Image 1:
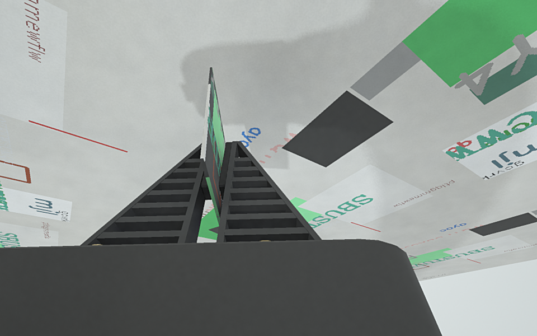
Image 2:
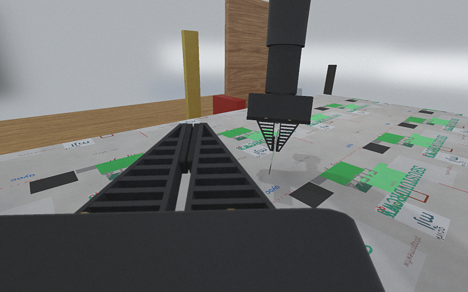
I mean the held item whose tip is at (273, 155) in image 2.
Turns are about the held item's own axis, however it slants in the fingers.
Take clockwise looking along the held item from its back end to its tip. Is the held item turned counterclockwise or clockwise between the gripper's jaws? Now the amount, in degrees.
Counterclockwise, 6°
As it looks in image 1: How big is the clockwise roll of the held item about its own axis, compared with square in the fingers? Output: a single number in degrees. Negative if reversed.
-6
